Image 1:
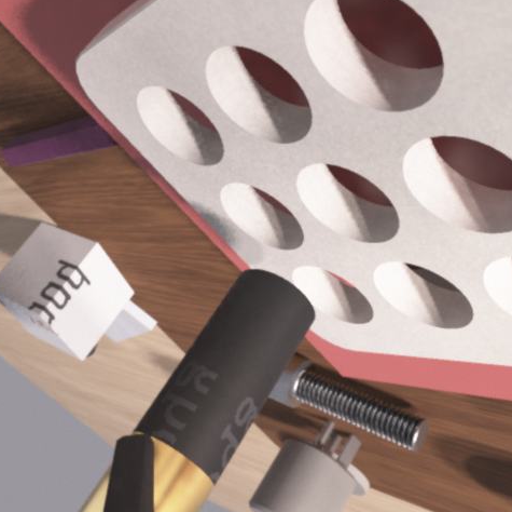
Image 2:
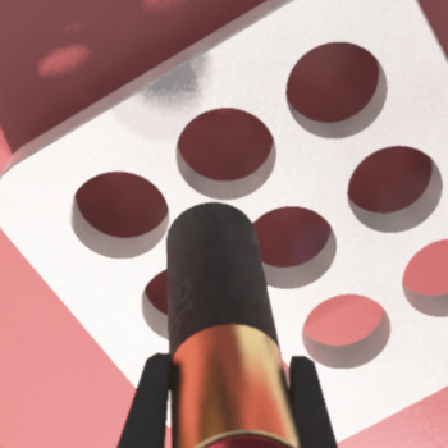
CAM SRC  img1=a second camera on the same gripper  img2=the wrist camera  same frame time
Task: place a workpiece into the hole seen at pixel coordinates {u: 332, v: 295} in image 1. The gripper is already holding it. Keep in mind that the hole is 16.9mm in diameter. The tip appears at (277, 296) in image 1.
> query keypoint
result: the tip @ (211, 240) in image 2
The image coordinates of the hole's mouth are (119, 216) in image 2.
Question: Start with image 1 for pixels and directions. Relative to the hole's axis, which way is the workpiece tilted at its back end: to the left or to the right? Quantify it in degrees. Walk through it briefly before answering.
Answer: Tip at (277, 296)
30 mm back along its center line: (178, 450)
If it were straight, that would be at (175, 451)
The difference has a component of 2.5 px to the right
At about 6.79 px/mm, that's 2.5 / 6.79 = 0.4 mm
Its back end leans asin(0.4 / 30) = 1° that way, so its tip points to the left
Answer: Right, 1 deg
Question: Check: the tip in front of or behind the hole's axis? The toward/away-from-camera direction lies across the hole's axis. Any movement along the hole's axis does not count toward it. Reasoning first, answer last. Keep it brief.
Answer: Image 1: tip at (277, 296), hole at (332, 295)
Image 2: tip at (211, 240), hole at (119, 216)
Let g be the gap along the axis, d the offset away from image 1's camera, and s the offset to the right in image 1
s ≈ -7.9 mm
In image 1 it looks 4.7 mm out along the axis: 0.91 g + 0.42 d + 0.01 s = 4.7
In image 2 it looks 14.8 mm across the axis (right is positive): -0.98 d - 0.2 s = 14.8
Solving: g = 11.5 mm, d = -13.5 mm
Answer: In front
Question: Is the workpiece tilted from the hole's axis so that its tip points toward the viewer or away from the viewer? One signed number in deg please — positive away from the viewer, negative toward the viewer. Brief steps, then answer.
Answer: If it were straight, the workpiece would be seen about 67° from end-on
It's seen about 63° from end-on
Its back end leans 67 - 63 = 4° toward the viewer, so its tip points away from the viewer
Answer: +4
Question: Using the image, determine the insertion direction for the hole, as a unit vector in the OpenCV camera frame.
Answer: [0.54, -0.77, 0.35]
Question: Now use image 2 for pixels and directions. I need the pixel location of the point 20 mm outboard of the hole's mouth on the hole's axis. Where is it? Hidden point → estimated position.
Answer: (106, 277)
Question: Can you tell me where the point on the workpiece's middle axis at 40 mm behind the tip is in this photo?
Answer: (232, 417)
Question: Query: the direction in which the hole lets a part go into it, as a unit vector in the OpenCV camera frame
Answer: [-0.09, -0.39, 0.91]
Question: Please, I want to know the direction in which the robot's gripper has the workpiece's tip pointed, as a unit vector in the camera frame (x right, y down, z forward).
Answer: [-0.15, -0.43, 0.89]
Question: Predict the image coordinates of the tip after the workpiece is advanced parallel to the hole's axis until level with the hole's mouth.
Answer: (211, 207)
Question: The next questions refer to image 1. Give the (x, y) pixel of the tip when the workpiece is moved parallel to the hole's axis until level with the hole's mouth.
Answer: (312, 243)
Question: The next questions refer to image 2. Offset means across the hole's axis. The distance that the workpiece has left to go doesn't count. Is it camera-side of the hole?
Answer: Yes.
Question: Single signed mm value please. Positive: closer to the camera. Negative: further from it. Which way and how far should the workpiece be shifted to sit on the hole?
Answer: -3.3
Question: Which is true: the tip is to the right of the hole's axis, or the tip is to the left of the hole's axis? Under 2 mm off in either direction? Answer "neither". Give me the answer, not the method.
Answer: Right
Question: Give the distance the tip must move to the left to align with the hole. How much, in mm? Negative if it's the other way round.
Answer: +15.2
